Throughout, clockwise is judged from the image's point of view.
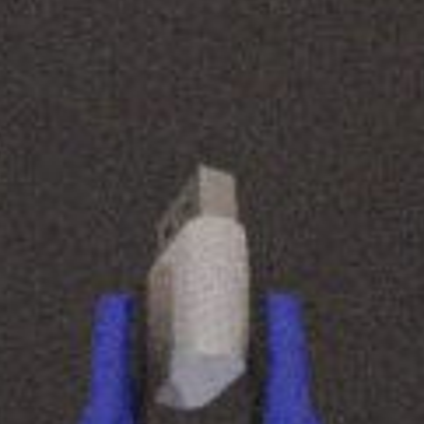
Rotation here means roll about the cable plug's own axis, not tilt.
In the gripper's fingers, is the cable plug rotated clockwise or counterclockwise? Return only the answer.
clockwise

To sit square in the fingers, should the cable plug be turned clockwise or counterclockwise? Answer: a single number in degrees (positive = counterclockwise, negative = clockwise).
26
